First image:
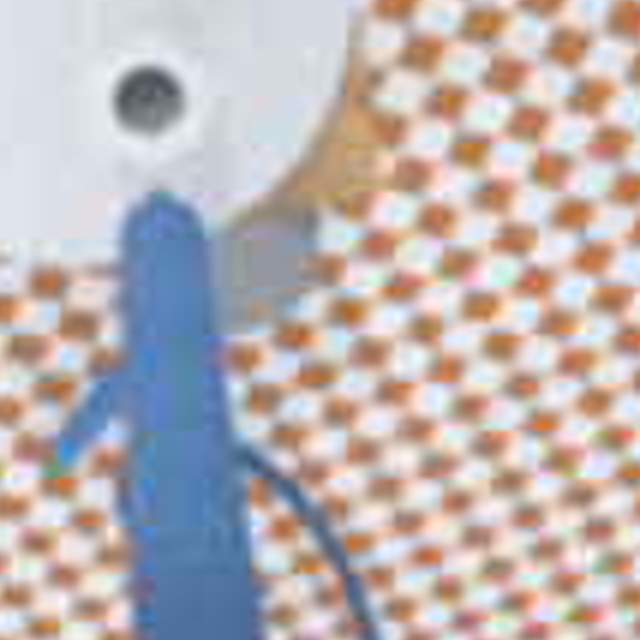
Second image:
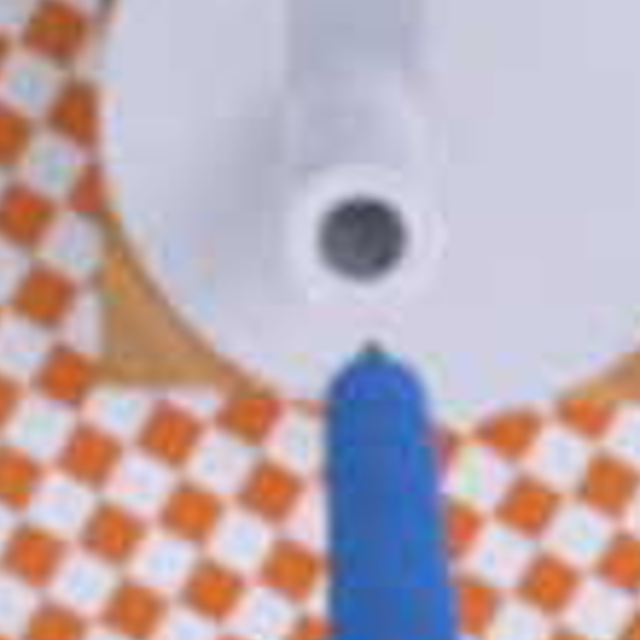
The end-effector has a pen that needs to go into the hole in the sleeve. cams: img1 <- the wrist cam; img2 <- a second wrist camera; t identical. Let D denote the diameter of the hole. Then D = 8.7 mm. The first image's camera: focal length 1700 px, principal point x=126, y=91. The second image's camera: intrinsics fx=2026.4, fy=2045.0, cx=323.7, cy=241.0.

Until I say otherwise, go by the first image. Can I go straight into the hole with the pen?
Yes. It's lined up and straight, so guide it straight in.
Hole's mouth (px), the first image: x=149, y=102
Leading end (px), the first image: x=156, y=187
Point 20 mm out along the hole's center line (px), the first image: x=155, y=166
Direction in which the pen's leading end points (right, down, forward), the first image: [-0.02, -0.33, 0.95]
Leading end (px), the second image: x=370, y=345
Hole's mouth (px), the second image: x=362, y=240
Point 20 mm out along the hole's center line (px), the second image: x=368, y=317
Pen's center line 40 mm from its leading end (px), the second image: x=389, y=581
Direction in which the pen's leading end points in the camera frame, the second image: [-0.01, -0.33, 0.94]
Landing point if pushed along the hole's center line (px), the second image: x=361, y=241
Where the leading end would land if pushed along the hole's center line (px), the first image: x=149, y=101
